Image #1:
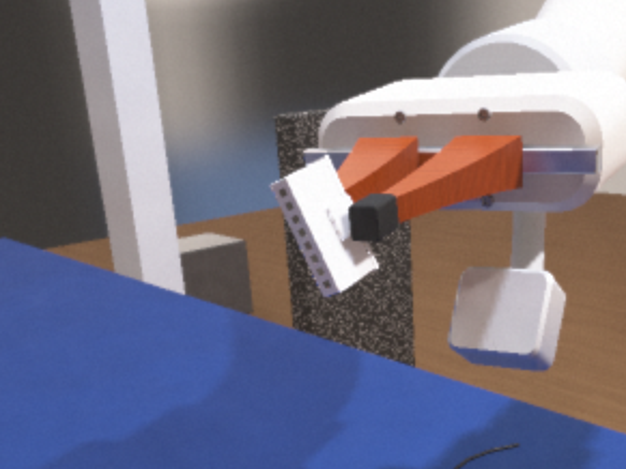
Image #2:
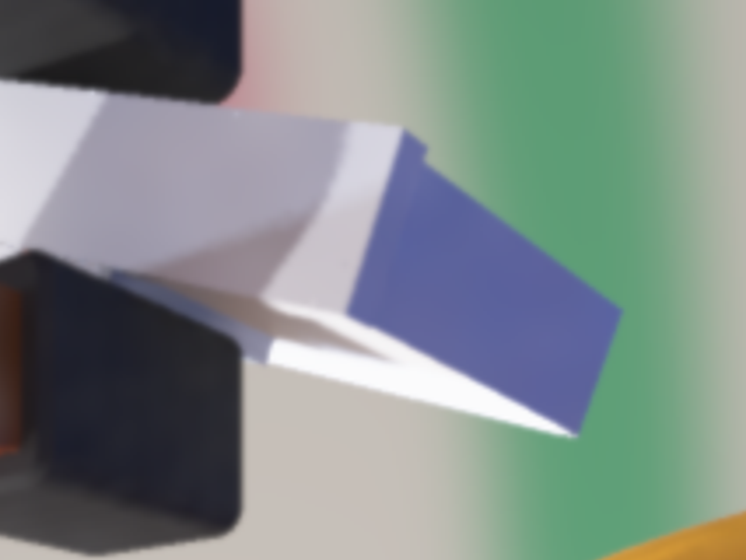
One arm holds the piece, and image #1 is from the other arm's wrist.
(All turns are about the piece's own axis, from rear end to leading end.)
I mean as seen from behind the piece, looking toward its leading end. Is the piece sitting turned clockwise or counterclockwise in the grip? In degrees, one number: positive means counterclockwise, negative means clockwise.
-22
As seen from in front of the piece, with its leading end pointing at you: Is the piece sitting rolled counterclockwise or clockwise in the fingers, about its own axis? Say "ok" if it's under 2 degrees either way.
Counterclockwise
